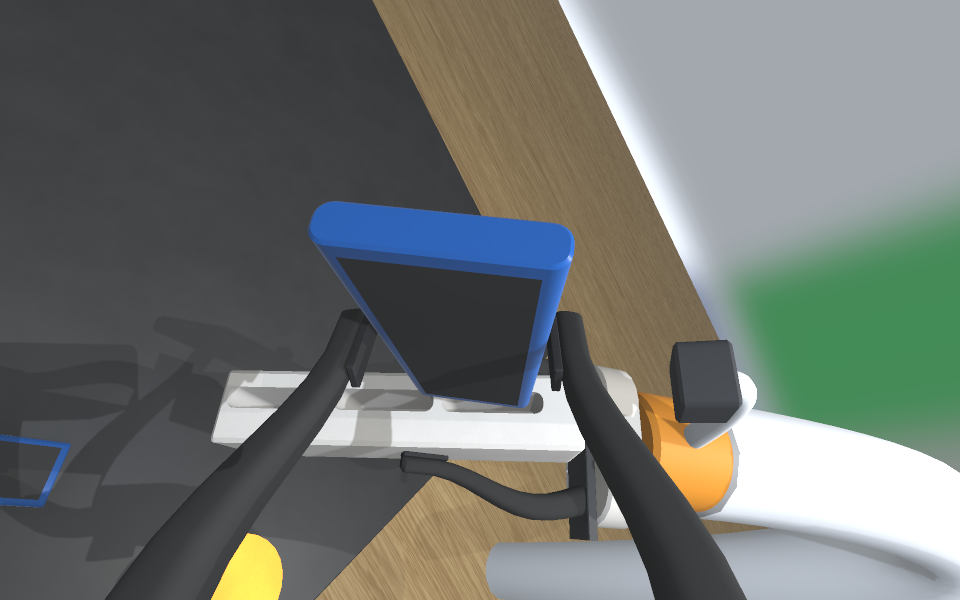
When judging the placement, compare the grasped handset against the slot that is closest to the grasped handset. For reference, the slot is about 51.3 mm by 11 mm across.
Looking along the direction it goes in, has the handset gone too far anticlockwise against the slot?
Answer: No
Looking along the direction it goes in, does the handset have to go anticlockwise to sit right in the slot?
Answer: Yes
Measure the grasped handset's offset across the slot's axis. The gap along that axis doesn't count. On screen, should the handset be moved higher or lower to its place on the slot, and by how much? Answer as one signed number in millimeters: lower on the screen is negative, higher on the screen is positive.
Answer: +2 mm
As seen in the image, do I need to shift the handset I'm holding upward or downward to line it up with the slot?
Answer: upward
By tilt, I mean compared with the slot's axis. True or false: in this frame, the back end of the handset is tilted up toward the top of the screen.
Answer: False
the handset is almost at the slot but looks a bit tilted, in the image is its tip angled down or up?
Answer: its tip is angled up.
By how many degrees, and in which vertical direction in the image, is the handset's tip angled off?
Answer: 2° up
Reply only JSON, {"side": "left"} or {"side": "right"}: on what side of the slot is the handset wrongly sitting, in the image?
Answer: {"side": "left"}
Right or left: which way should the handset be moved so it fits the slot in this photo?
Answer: right
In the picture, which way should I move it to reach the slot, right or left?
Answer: right
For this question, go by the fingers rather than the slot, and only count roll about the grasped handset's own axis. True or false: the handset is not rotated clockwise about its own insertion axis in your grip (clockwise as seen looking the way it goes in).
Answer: False
